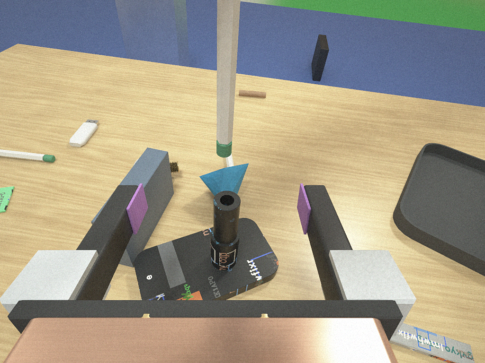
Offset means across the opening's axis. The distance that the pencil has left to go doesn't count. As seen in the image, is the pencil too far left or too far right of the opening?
Too far left

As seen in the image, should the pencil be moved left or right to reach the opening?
Right

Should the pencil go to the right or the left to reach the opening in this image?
The right

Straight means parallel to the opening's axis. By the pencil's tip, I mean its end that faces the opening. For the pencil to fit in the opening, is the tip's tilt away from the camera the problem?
Yes

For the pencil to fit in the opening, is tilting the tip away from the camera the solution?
No
